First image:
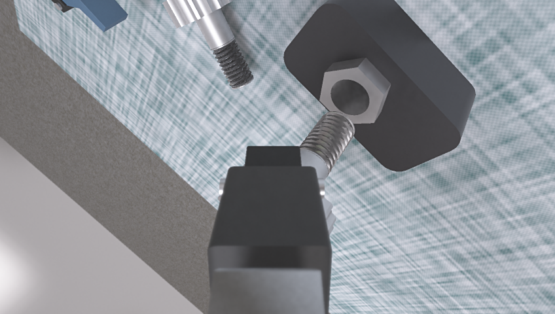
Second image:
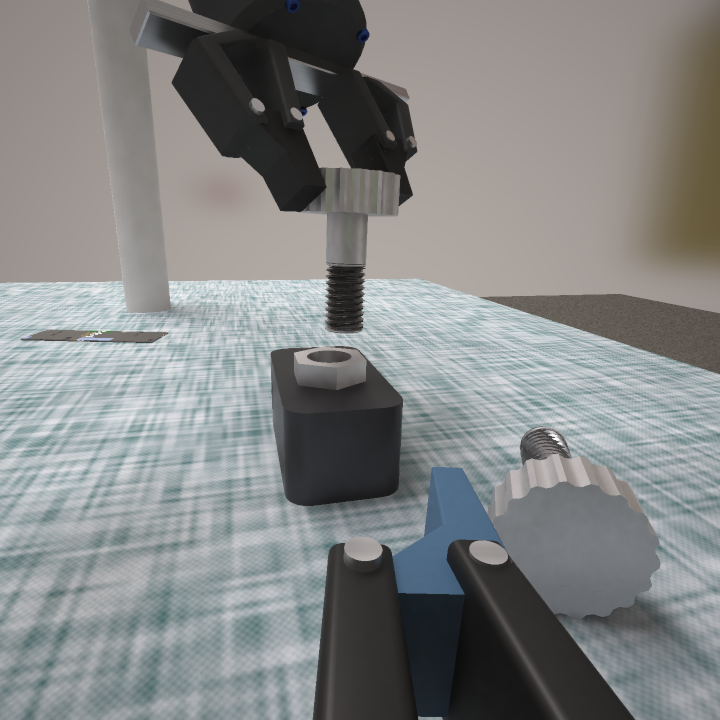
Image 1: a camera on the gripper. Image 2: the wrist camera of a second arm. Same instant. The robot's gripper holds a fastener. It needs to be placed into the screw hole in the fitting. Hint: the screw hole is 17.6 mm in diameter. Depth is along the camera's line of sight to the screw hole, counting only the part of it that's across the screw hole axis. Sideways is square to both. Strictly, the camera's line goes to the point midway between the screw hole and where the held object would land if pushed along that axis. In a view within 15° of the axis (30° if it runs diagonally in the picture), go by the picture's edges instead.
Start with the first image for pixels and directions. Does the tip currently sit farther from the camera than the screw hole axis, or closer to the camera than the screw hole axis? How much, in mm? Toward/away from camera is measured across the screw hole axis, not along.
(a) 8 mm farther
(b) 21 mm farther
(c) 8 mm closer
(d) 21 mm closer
a
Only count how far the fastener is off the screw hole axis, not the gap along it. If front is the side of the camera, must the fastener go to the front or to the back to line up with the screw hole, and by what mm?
To the front, 8 mm.
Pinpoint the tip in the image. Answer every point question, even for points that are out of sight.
(338, 125)
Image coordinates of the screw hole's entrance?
(349, 97)
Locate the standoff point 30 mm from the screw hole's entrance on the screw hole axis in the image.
(318, 139)
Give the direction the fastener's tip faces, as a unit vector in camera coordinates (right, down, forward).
[0.52, -0.64, 0.57]
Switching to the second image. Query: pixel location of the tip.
(344, 329)
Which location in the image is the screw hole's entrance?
(329, 356)
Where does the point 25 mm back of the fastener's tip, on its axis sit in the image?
(345, 266)
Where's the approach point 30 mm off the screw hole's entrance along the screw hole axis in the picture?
(329, 279)
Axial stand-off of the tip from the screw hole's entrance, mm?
9 mm
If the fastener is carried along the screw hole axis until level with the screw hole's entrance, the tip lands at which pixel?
(343, 352)
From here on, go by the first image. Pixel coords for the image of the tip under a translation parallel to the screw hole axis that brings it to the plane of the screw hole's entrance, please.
(347, 113)
